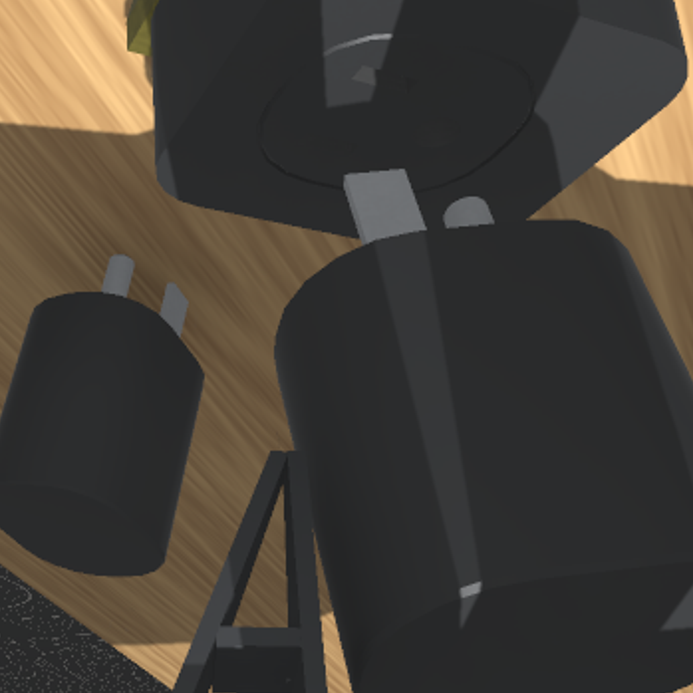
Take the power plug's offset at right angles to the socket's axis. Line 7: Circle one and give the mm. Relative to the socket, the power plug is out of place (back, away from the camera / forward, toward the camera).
Forward, toward the camera, 5 mm
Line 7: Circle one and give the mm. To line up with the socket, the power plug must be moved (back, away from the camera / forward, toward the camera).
Back, away from the camera, 5 mm
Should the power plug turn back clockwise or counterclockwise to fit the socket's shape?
clockwise
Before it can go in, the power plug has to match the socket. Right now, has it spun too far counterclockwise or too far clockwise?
counterclockwise
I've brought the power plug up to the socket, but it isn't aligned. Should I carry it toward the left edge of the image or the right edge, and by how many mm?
The left edge, 1 mm
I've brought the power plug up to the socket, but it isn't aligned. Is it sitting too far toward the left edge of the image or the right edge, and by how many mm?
The right edge, 1 mm
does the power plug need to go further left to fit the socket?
yes
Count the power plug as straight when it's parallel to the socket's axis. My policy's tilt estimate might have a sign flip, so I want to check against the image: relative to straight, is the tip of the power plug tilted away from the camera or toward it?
The tip is tilted away from the camera.
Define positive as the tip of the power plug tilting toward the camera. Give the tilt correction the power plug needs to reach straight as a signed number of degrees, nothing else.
12.9
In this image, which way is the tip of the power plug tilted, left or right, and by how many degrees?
Left, 9.0 degrees
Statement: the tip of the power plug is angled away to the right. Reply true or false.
false
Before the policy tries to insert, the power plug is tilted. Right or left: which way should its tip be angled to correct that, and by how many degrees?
Right, 9.0 degrees
